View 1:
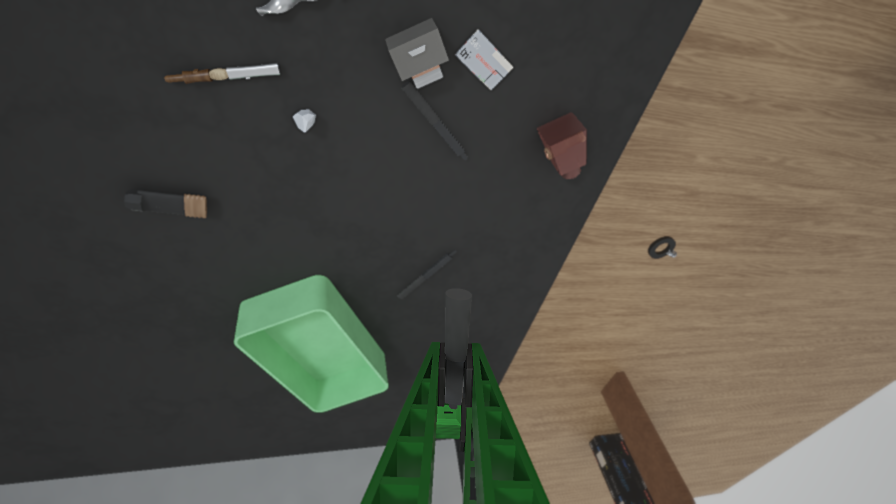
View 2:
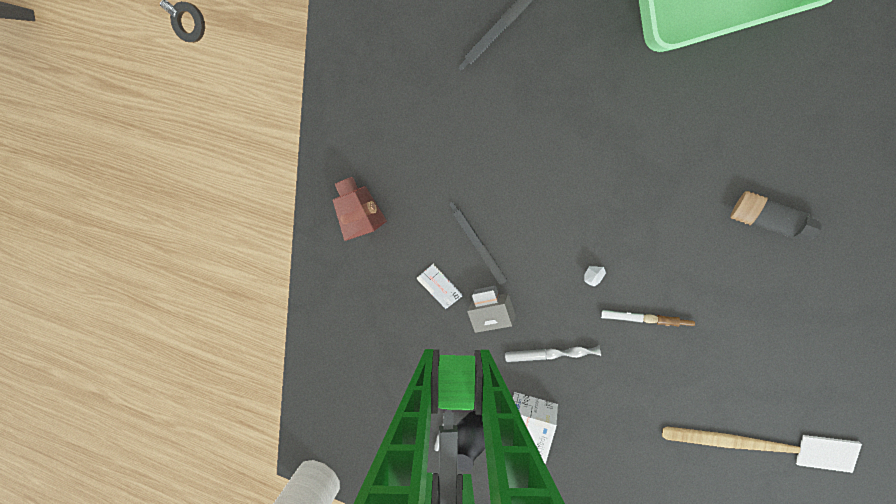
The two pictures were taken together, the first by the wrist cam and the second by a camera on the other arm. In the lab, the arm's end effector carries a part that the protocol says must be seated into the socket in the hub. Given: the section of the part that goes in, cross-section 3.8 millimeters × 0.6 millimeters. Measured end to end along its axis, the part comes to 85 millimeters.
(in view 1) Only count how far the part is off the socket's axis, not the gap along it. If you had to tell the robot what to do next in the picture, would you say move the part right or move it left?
I'd say move it left.
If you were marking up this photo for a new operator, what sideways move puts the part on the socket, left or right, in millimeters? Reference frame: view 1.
Left, 2.1 mm
